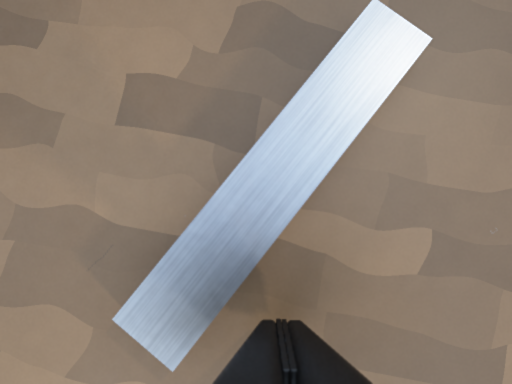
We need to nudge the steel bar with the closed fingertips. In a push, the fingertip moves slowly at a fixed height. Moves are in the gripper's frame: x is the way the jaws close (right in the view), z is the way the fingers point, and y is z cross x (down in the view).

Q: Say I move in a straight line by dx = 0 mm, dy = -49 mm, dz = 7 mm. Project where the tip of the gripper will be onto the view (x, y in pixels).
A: [281, 188]

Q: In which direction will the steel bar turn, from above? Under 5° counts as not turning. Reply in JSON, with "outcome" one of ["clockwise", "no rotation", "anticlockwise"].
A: {"outcome": "clockwise"}
